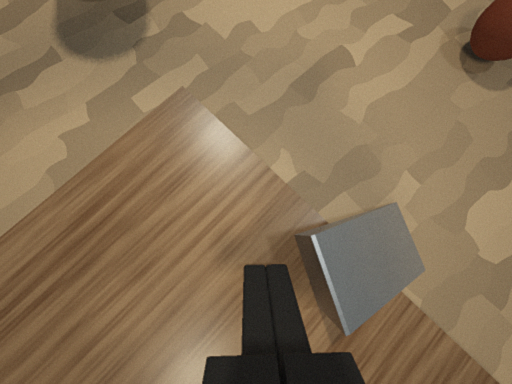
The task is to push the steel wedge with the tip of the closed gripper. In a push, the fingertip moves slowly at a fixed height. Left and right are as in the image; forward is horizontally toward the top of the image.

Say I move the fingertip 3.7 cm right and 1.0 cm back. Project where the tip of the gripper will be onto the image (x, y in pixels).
(327, 291)

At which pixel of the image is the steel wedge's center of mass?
(353, 259)

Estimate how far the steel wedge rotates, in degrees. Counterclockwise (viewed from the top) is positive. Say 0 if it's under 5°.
22
